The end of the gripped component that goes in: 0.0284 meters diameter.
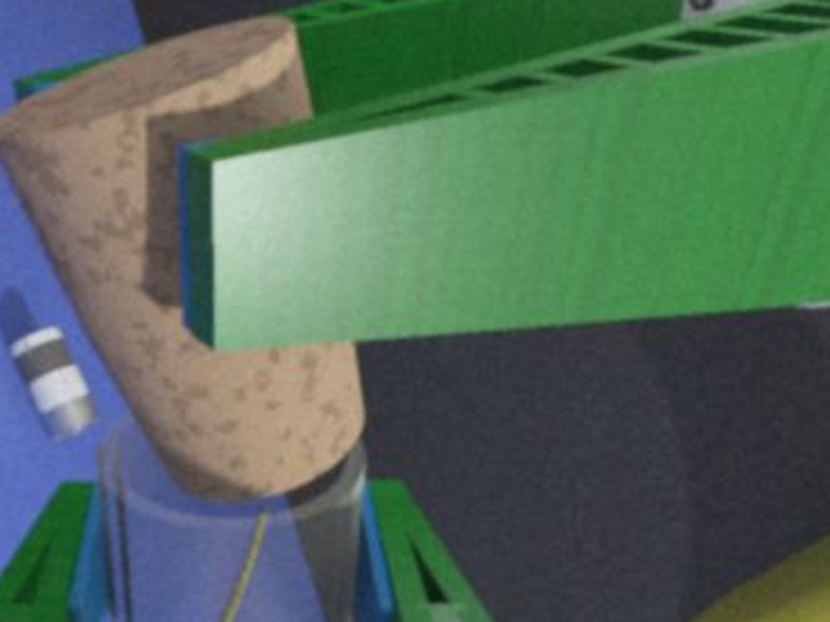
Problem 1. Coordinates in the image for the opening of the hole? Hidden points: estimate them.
[230, 448]

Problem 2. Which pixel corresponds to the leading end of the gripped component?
[263, 436]

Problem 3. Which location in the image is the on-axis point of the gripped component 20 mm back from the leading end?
[209, 283]

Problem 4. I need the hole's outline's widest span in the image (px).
235

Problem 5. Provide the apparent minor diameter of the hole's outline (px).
124

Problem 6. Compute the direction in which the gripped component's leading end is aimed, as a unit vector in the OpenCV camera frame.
[0.30, 0.81, 0.51]

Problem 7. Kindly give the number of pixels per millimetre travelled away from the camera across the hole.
4.3

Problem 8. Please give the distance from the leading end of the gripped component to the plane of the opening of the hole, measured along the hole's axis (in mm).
4.0

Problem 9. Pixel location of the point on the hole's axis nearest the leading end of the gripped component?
[230, 420]

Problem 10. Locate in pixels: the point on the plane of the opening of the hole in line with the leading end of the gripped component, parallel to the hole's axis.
[262, 464]

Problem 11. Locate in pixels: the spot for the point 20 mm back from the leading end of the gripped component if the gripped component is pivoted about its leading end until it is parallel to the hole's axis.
[266, 273]

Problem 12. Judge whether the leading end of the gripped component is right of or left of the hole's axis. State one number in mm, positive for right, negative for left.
3.9

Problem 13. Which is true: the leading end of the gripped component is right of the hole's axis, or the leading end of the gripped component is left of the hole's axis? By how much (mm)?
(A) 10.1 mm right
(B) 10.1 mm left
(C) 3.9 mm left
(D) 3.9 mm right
D

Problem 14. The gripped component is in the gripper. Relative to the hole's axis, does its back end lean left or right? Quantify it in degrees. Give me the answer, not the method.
17.4° left

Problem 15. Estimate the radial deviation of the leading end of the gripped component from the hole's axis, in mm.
5.2
